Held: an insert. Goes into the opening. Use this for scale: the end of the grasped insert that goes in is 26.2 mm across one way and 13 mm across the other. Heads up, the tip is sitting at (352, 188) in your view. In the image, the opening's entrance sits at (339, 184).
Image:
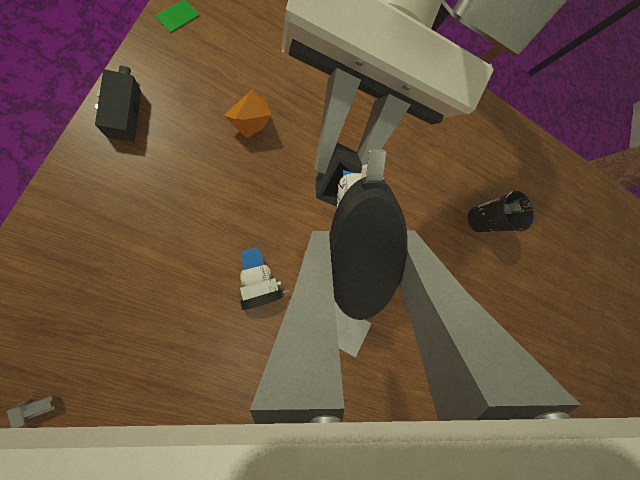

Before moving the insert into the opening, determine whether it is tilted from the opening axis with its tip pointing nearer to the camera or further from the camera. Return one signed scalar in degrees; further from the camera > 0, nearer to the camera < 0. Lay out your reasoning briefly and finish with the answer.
Tip at (352, 188)
50 mm back along its center line: (360, 231)
If it were straight, that would be at (366, 239)
The difference has a component of 8.8 px nearer to the camera
At about 1.84 px/mm, that's 8.8 / 1.84 = 4.8 mm
Its tail end leans asin(4.8 / 50) = 6° that way, so its tip points further from the camera
Answer: +6
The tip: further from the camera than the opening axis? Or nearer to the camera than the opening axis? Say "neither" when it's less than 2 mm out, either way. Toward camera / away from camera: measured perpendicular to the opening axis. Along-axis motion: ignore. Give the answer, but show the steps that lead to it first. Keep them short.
Tip at (352, 188), opening at (339, 184)
Gap along the axis ≈ 28.2 mm
Pushed straight in, it lands at (347, 170)
Its miss has a component of 11.6 px nearer to the camera
Scale that way ≈ 1.36 px/mm
Offset = 11.6 / 1.36 = 8.5 mm
Answer: nearer
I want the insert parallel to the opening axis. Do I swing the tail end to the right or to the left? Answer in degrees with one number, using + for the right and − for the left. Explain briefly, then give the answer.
Tip at (352, 188)
50 mm back along its center line: (360, 231)
If it were straight, that would be at (366, 239)
The difference has a component of 4.4 px to the left
At about 2.34 px/mm, that's 4.4 / 2.34 = 1.9 mm
Its tail end leans asin(1.9 / 50) = 2° that way, so its tip points to the right
Answer: +2
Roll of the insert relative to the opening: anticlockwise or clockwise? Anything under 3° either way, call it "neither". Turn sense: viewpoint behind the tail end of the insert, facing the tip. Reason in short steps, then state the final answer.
Across its tip, its midline runs from (344, 188) to (360, 188)
Matched to the opening, that would run from (345, 185) to (359, 192)
So it's rolled about 25° anticlockwise
Answer: anticlockwise
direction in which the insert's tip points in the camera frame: [0.03, -0.53, 0.85]
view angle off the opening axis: 26°
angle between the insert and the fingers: 7°
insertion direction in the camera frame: [-0.03, -0.60, 0.80]
